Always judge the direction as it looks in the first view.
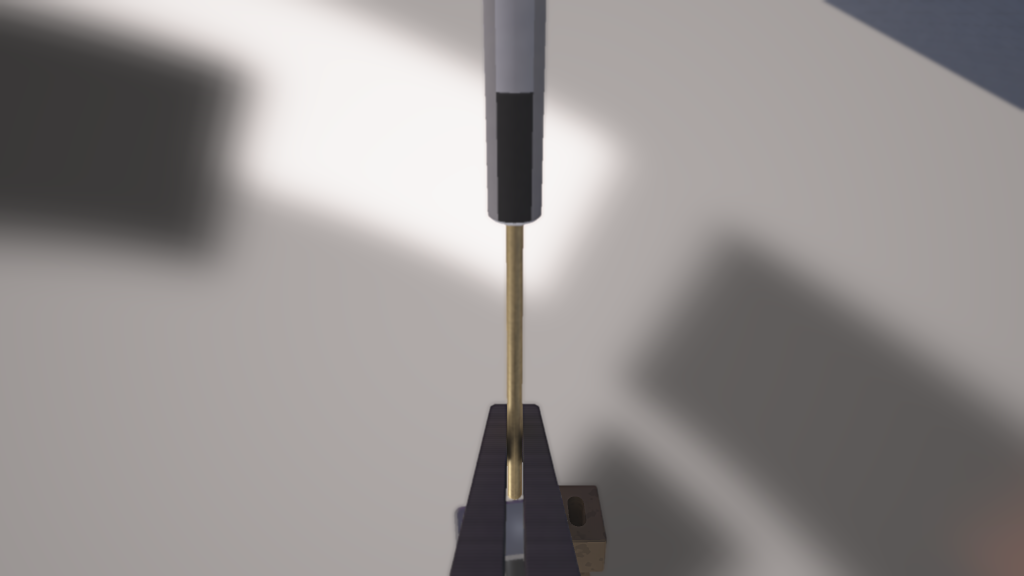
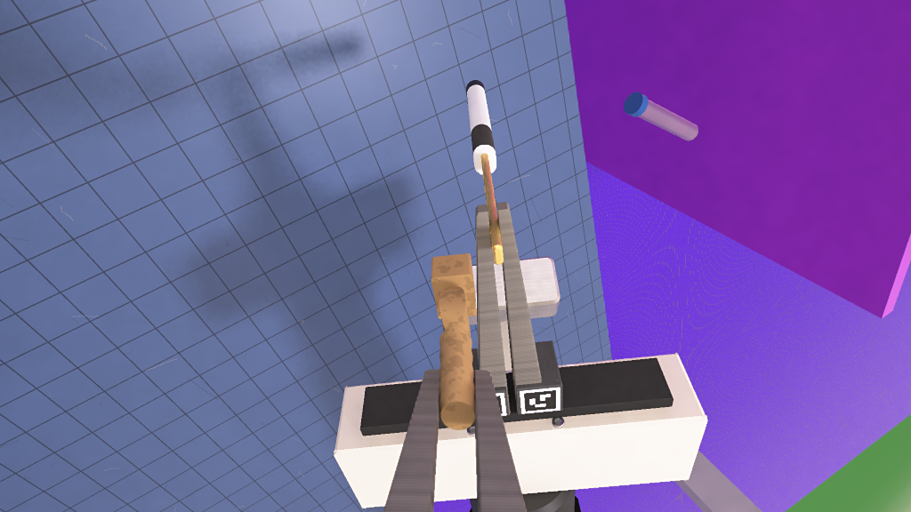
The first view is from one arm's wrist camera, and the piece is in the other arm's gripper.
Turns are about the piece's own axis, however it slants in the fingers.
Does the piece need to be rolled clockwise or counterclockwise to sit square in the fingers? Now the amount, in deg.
counterclockwise, 7 degrees
